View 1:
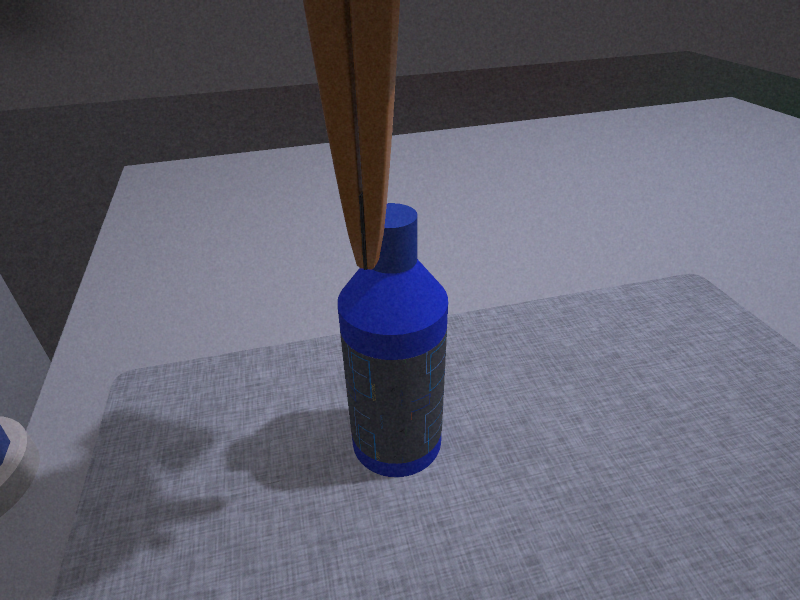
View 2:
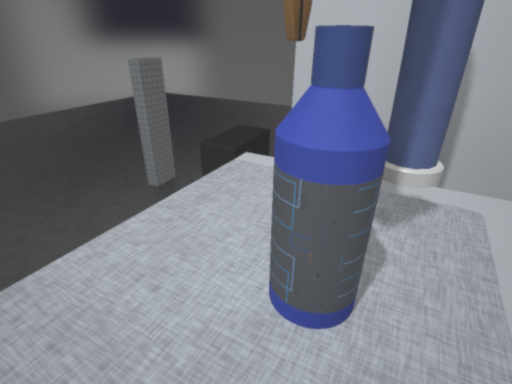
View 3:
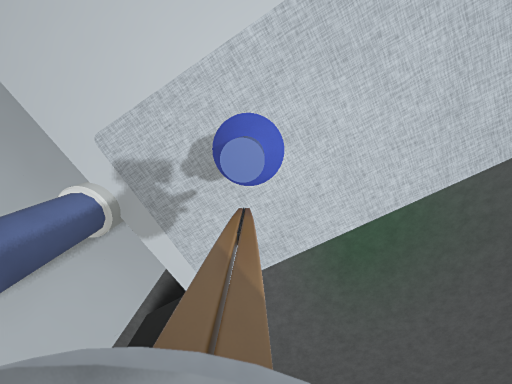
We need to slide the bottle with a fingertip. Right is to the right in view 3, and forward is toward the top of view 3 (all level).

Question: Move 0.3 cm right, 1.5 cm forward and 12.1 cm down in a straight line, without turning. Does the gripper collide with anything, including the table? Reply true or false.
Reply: true
